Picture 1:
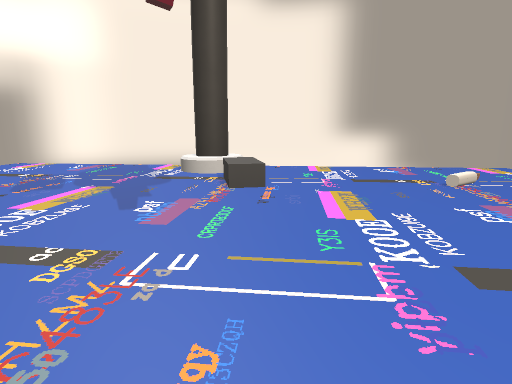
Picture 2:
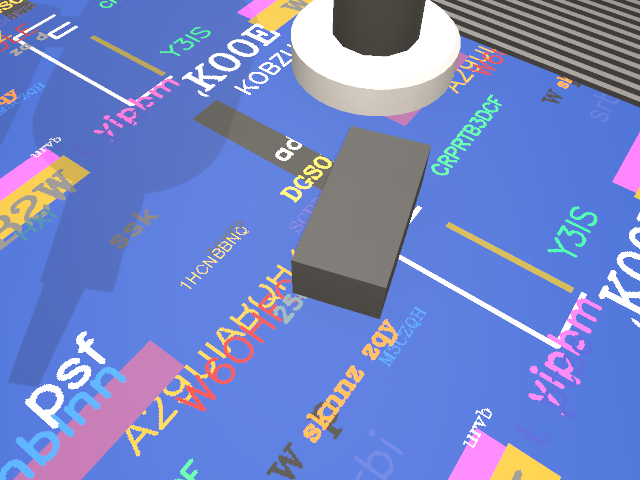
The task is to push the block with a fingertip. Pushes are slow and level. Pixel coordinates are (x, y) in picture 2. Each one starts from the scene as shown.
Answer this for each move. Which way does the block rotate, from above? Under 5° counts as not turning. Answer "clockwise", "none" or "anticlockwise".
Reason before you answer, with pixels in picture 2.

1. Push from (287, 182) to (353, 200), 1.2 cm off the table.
Center of mass: (364, 216)
Looking along the push, its line passes 0.6 cm left of the center of mass.
Pushing on the left turns it clockwise.
Answer: clockwise

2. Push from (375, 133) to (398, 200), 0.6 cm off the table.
Center of mass: (364, 216)
Looking along the push, its line passes 1.8 cm left of the center of mass.
Pushing on the left turns it clockwise.
Answer: clockwise

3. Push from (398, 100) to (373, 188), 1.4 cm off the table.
Center of mass: (364, 216)
Looking along the push, its line passes 0.1 cm left of the center of mass.
That leaves almost no lever to turn it.
Answer: none

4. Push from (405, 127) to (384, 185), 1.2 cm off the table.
Center of mass: (364, 216)
Looking along the push, its line passes 0.3 cm left of the center of mass.
That leaves almost no lever to turn it.
Answer: none

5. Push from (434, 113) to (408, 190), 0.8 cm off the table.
Center of mass: (364, 216)
Looking along the push, its line passes 1.4 cm left of the center of mass.
Pushing on the left turns it clockwise.
Answer: clockwise

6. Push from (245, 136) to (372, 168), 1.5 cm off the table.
Center of mass: (364, 216)
Looking along the push, its line passes 2.4 cm left of the center of mass.
Pushing on the left turns it clockwise.
Answer: clockwise
